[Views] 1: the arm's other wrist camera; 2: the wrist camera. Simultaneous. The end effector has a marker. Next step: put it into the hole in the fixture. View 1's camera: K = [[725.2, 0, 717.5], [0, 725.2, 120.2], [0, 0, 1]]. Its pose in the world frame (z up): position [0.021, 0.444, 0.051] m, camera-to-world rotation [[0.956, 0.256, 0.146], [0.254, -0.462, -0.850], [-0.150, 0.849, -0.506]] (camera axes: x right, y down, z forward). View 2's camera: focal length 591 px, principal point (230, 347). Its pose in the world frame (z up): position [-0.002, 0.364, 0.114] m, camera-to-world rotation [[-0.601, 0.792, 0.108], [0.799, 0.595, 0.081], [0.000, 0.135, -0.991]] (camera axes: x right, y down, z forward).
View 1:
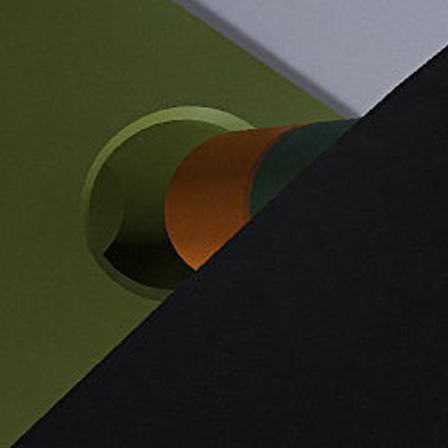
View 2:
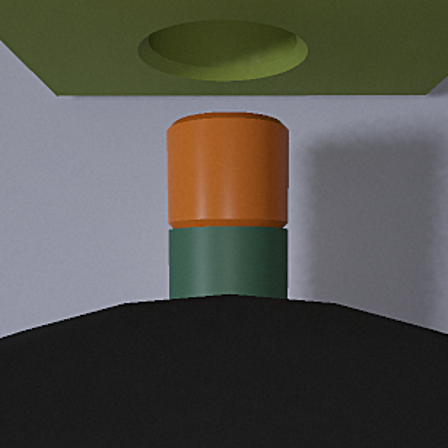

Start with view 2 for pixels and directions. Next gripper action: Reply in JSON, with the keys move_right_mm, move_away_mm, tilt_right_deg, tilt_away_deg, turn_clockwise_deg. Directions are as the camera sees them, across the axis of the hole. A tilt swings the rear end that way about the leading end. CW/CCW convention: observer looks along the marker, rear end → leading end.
{"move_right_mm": -0.7, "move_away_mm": 0.9, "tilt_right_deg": 0, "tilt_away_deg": 0, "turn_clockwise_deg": 0}
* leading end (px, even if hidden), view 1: (241, 205)
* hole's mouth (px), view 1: (197, 203)
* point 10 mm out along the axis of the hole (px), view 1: (249, 200)
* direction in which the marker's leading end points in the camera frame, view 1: [-0.91, 0.07, 0.40]
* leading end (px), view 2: (227, 125)
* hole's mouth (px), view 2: (222, 54)
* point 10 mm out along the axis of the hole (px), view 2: (223, 126)
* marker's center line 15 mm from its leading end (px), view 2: (228, 230)
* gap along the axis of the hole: 10.1 mm
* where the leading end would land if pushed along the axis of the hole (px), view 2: (227, 52)
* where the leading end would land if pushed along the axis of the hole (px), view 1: (188, 207)
